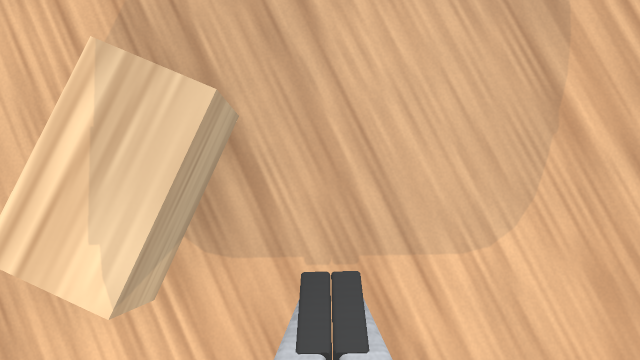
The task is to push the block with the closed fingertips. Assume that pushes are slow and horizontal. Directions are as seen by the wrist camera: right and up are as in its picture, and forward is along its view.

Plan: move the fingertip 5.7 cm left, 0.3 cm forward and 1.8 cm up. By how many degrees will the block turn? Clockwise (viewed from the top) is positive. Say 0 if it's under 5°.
43

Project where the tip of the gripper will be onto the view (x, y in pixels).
(93, 202)

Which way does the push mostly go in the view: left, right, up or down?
left

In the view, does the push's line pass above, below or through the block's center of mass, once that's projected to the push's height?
Below it

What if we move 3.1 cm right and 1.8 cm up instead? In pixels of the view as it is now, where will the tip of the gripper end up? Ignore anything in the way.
(463, 203)
